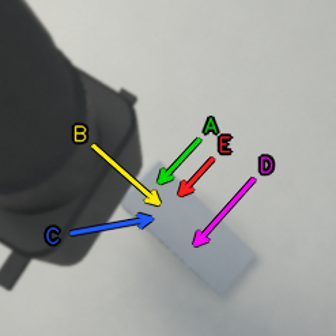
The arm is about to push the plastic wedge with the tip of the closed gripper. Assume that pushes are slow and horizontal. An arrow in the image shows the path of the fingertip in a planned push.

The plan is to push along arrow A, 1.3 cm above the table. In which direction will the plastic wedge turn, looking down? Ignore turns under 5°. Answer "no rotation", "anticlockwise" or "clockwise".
anticlockwise
